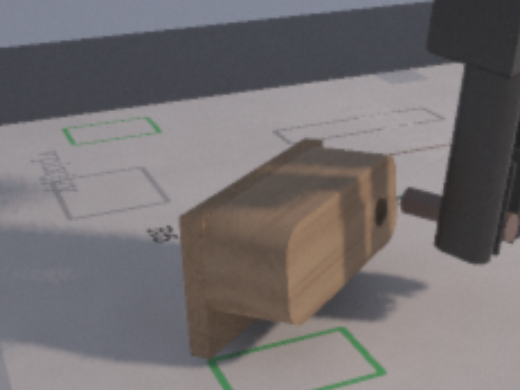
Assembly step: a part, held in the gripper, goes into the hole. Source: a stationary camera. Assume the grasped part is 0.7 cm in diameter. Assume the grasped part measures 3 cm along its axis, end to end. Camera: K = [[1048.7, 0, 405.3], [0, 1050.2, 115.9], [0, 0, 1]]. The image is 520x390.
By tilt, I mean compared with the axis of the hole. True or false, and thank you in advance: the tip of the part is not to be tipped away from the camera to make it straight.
True

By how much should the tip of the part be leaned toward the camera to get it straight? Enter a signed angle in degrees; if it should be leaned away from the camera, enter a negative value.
8.9°

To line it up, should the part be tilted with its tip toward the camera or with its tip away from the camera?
Tilt it 8.9° with its tip toward the camera.

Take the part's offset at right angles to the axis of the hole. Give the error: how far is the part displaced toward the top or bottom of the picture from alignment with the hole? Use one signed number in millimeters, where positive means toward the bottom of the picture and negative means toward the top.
-3.8 mm

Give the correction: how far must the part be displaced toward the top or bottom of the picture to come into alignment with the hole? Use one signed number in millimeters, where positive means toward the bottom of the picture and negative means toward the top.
+3.8 mm

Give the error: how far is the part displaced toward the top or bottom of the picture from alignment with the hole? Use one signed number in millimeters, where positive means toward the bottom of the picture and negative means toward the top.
-3.8 mm

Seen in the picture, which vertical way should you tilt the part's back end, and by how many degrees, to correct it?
Up, 6.3°

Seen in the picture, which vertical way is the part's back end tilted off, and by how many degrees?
Down, 6.3°
